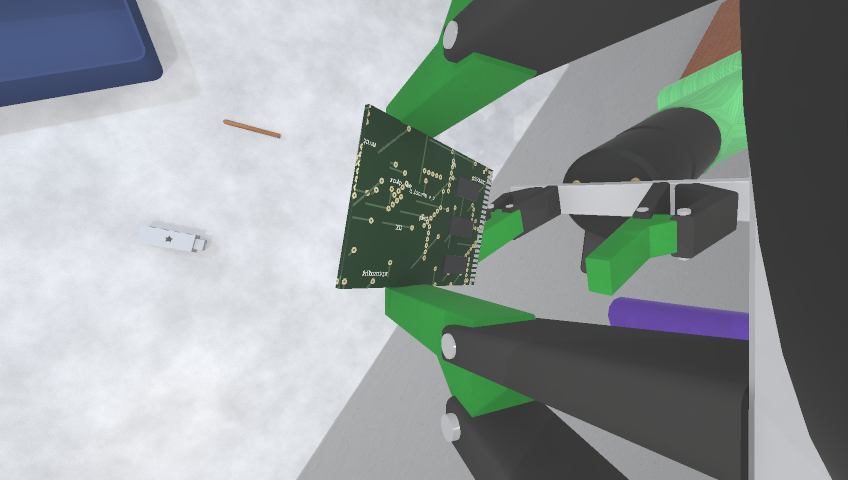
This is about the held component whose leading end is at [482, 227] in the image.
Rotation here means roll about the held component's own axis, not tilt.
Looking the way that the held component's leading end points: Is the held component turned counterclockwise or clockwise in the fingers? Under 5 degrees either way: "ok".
Clockwise
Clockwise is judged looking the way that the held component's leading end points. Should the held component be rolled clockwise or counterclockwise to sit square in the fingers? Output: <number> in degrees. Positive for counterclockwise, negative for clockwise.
8
